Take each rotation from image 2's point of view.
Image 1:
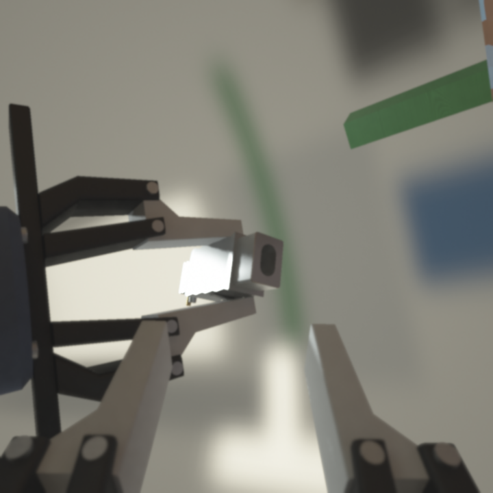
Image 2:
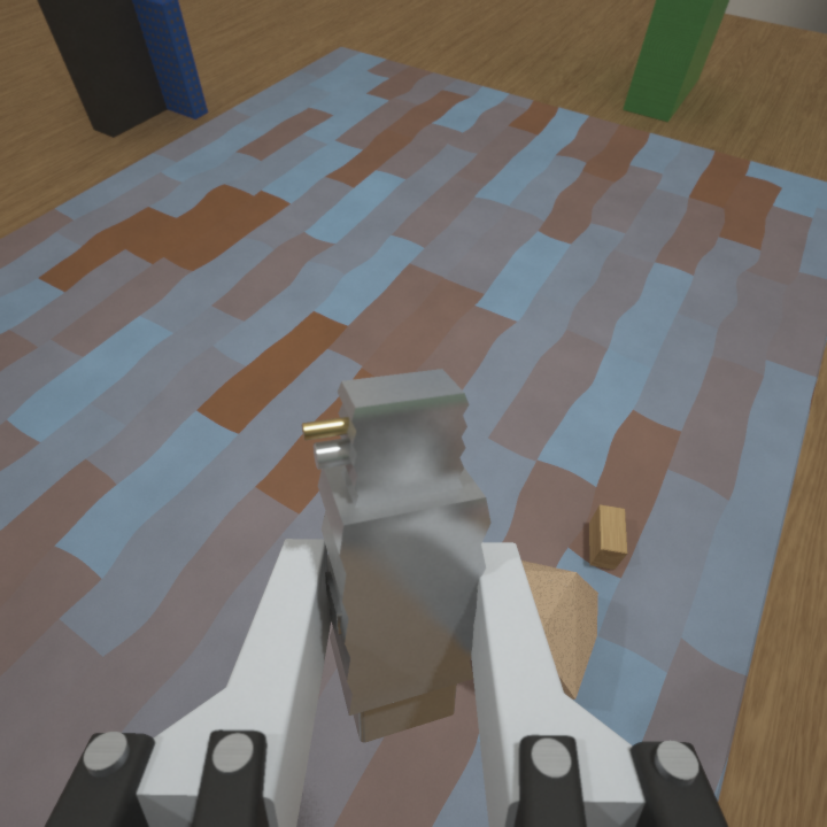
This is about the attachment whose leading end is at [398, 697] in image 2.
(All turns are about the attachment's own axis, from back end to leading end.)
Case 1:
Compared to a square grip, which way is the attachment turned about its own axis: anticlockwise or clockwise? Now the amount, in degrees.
anticlockwise, 18.9 deg
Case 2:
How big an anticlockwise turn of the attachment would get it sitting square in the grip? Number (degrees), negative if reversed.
-18.9
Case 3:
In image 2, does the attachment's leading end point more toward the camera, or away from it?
away
